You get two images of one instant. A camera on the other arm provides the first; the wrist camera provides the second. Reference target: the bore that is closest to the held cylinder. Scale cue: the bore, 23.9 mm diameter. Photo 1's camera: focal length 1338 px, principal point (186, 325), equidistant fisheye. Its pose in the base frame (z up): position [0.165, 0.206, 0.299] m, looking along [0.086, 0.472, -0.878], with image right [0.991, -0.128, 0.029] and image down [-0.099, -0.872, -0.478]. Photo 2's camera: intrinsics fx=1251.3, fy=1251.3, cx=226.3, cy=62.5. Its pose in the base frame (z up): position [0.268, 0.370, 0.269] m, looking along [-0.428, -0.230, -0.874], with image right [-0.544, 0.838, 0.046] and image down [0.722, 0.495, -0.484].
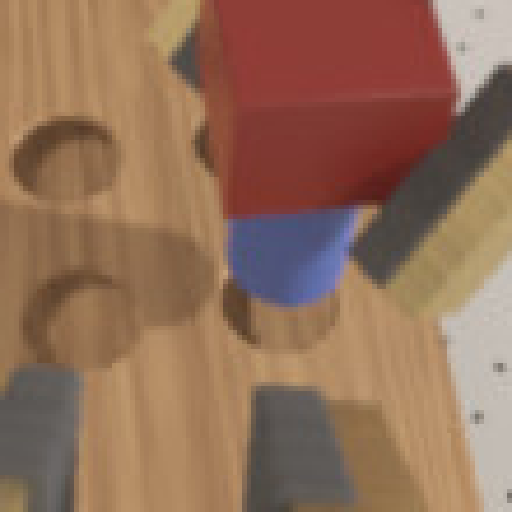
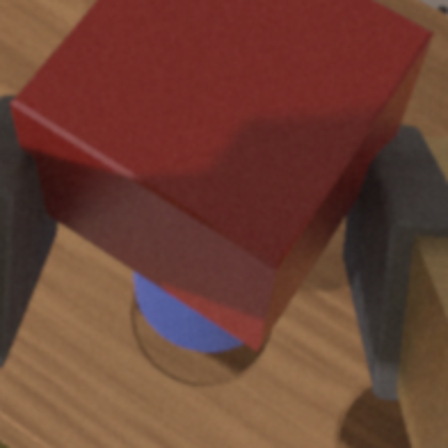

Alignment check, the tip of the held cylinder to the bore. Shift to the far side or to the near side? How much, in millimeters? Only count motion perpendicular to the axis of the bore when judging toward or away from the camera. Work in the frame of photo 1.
0 mm
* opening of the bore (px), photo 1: (277, 298)
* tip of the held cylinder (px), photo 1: (285, 254)
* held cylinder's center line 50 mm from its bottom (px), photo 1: (314, 95)
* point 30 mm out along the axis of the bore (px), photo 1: (291, 219)
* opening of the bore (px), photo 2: (205, 312)
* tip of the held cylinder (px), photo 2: (208, 279)
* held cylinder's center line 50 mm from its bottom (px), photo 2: (220, 145)
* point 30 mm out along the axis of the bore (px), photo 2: (211, 250)
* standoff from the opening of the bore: 17 mm
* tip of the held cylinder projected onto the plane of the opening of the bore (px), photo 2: (205, 312)
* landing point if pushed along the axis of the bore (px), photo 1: (278, 298)
